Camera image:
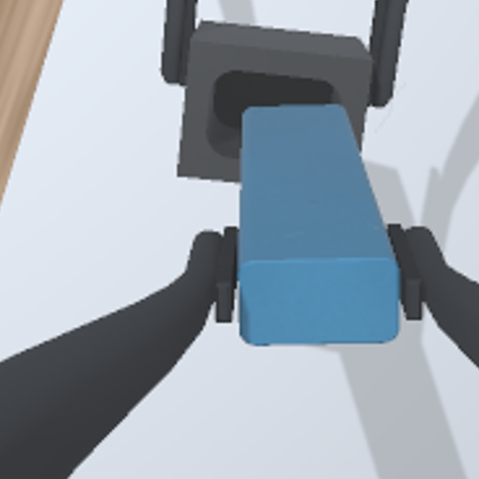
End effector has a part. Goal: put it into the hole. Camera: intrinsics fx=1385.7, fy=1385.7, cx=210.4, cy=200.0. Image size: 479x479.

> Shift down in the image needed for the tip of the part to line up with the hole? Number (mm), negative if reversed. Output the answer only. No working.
-0.3
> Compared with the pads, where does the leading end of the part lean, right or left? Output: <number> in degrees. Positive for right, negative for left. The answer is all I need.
-1
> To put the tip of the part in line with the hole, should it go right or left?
left
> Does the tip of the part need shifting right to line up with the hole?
no
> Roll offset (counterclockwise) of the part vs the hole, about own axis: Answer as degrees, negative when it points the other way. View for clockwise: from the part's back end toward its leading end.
+8
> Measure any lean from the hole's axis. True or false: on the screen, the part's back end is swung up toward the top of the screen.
False
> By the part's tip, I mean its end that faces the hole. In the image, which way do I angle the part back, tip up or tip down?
Tip down
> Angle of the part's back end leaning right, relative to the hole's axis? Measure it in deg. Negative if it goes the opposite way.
+1
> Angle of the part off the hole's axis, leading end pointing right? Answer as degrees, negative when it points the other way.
-1
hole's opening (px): (273, 119)
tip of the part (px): (294, 133)
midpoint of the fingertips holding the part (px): (312, 241)
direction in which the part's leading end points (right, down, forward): [0.03, -0.26, 0.97]
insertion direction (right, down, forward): [0.04, -0.22, 0.97]
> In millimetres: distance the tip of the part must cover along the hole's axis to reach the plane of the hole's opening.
Unclear from nearly end-on: about 6 to 31 mm. A look from the side would settle it.
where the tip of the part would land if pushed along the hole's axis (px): (293, 120)
